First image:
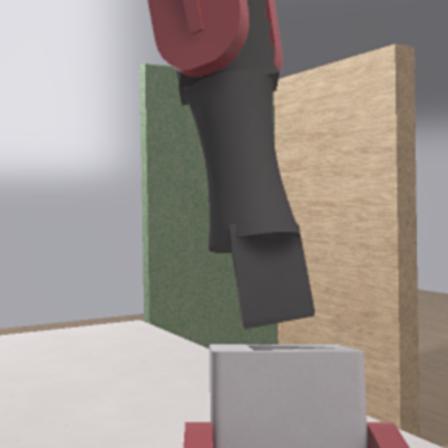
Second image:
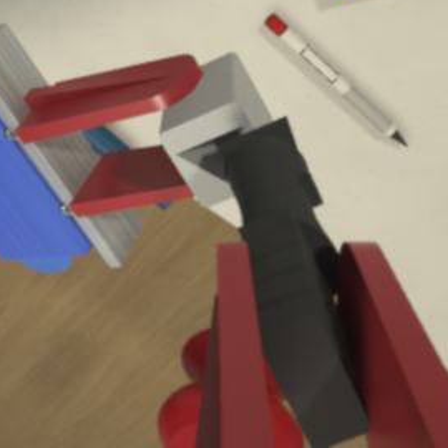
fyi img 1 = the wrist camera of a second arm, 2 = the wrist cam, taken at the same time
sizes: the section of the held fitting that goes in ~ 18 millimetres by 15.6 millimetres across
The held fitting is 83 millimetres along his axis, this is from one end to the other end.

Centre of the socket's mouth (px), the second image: [219, 156]
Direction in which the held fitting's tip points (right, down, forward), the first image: [0.14, 0.95, -0.27]
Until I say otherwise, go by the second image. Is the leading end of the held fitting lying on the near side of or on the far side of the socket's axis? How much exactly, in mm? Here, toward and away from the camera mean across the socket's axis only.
Near side, 6.0 mm
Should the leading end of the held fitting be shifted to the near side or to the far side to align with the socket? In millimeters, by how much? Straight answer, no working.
Far side, 6.0 mm
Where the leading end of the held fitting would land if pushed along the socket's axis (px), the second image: [261, 136]
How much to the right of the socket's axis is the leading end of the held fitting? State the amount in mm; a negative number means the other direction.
11.2
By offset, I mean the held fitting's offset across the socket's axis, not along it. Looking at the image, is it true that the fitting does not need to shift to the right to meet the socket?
Yes
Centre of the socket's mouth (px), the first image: [280, 347]
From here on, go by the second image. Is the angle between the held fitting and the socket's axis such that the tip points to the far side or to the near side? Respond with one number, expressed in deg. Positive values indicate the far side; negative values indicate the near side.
10
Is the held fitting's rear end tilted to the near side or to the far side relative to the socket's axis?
Near side
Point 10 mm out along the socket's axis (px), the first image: [279, 295]
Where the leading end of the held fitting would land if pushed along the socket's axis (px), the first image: [268, 344]
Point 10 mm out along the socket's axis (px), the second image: [219, 179]
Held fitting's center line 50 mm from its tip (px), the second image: [286, 254]
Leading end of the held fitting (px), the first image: [268, 323]
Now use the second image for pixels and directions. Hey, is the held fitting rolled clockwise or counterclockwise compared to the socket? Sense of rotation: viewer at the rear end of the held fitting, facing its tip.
Clockwise
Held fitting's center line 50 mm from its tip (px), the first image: [232, 109]
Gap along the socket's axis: 4.4 mm
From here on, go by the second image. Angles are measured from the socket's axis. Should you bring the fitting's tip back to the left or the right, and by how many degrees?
The right, 2°
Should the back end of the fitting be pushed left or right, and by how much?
Left, 2°
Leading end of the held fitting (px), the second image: [262, 145]
